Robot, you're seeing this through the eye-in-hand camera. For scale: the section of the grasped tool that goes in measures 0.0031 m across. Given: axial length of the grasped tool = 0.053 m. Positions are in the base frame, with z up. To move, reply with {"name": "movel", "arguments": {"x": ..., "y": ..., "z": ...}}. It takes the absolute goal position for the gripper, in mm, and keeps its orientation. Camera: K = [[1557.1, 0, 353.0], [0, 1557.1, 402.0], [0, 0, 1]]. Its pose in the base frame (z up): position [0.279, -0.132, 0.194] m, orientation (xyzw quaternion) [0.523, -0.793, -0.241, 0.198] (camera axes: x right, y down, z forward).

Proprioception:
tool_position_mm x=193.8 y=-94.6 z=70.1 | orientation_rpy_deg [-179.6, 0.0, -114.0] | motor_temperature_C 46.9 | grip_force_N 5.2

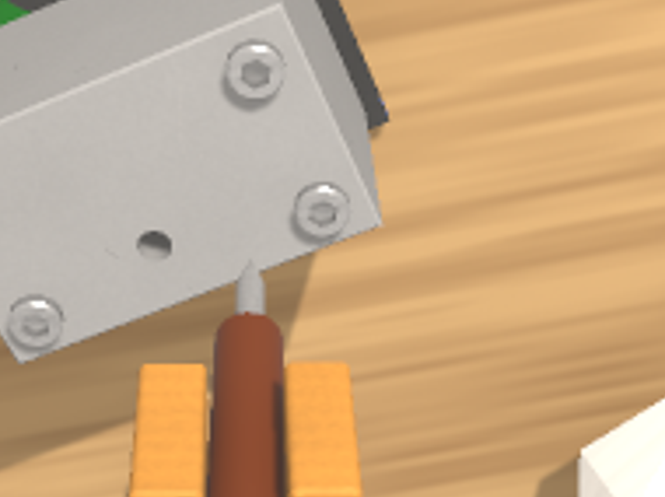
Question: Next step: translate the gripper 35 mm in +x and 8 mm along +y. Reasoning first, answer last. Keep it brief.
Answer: Now at x=193.8 y=-94.6 z=70.1
Move by x=35.0 y=8.0 z=0.0
x: 193.8 + 35.0 = 228.8
y: -94.6 + 8.0 = -86.6
z: 70.1 + 0.0 = 70.1
=> {"name": "movel", "arguments": {"x": 228.8, "y": -86.6, "z": 70.1}}
